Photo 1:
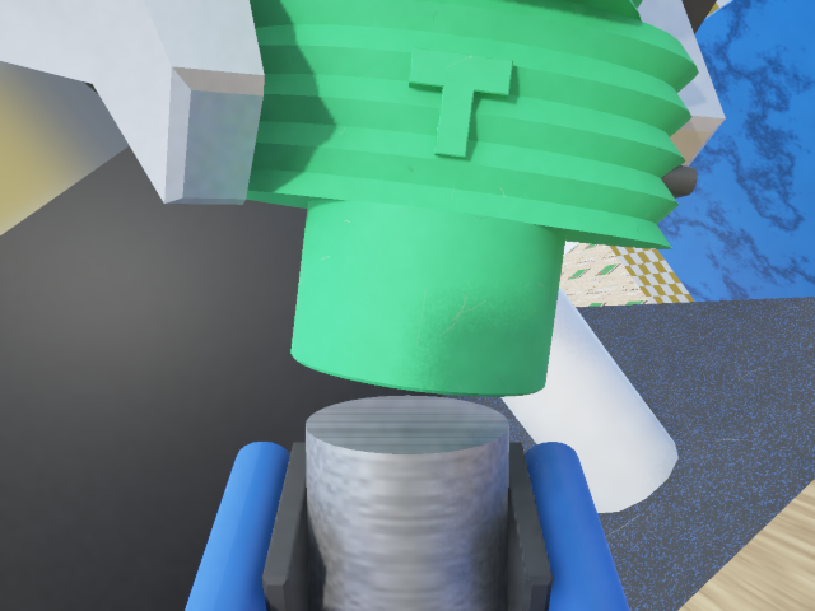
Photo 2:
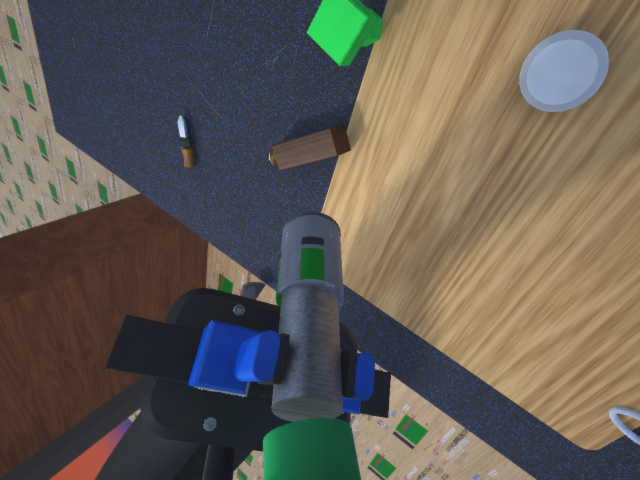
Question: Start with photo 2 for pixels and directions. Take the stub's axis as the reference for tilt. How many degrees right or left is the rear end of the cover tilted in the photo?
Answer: 7.8° right.

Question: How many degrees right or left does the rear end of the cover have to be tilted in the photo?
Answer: 7.8° left.

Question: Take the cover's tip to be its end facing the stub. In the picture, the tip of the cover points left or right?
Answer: left

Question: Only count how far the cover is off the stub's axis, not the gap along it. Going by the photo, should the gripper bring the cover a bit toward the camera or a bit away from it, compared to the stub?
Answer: A bit toward the camera, 1.7 mm.

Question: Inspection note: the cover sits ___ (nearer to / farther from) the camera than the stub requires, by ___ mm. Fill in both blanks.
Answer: Farther from, 1.7 mm

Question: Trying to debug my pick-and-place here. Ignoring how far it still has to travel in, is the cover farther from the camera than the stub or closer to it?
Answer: Farther
